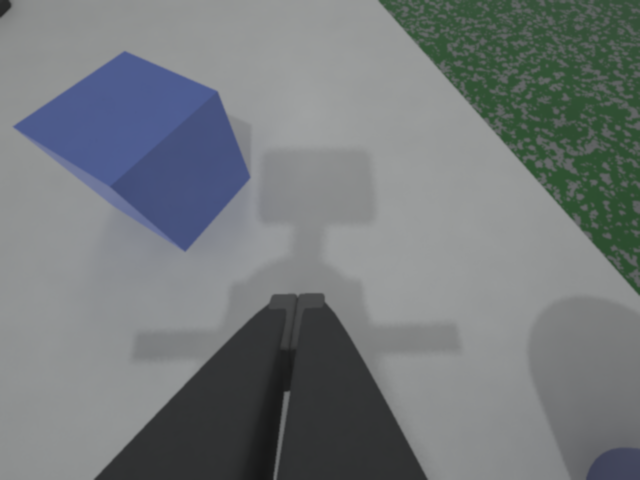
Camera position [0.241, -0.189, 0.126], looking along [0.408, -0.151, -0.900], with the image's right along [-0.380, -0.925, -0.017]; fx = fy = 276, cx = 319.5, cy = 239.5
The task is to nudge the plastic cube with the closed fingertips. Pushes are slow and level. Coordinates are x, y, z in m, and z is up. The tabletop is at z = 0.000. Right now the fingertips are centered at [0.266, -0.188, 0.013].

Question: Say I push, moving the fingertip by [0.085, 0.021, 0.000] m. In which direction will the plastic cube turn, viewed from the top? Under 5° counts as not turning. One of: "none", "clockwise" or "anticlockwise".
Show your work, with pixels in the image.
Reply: The push goes from [298, 310] to [203, 173].
In the image, it goes mostly up.
The center of mass is at [156, 157]. Projected to the push's height, it's at [171, 176].
The push's line passes right of the center of mass.
Pushing up, right of the center of mass, turns it counterclockwise.
Answer: anticlockwise

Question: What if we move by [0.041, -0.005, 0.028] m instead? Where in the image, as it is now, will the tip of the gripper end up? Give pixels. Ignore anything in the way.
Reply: [267, 188]

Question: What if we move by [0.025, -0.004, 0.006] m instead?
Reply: [284, 248]
